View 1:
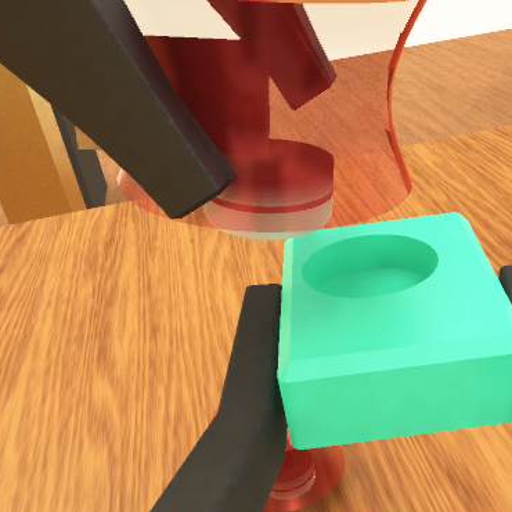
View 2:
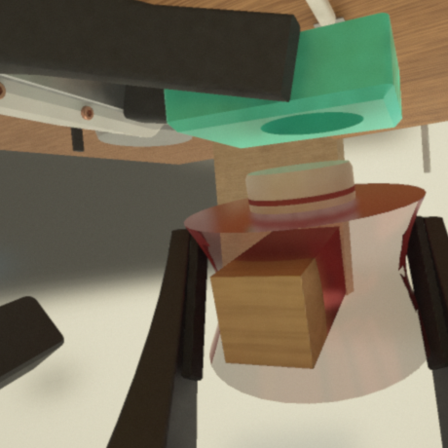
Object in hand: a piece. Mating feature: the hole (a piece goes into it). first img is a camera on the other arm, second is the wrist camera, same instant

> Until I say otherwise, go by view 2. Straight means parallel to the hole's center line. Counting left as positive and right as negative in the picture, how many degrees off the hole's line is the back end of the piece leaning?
-2.6°
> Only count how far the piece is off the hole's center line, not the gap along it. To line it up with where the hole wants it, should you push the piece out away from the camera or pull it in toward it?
Push out
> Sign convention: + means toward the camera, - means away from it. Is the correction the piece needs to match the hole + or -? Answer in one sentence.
The correction is -.
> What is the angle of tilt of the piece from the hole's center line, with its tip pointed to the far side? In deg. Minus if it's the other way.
-9.0
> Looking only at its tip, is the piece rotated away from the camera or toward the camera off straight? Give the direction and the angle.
Toward the camera, 9.0°
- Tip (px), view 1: x=269, y=215
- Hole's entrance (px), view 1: x=369, y=263
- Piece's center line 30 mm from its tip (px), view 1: x=266, y=39
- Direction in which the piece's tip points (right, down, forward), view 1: [-0.06, 0.85, 0.52]
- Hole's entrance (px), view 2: x=311, y=124
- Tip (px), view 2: x=297, y=167
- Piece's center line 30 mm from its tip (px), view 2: x=314, y=297
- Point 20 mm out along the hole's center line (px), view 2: x=317, y=203
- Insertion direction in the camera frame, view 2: [-0.08, -1.00, -0.04]
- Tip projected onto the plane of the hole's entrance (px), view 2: x=293, y=110
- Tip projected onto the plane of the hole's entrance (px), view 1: x=280, y=273
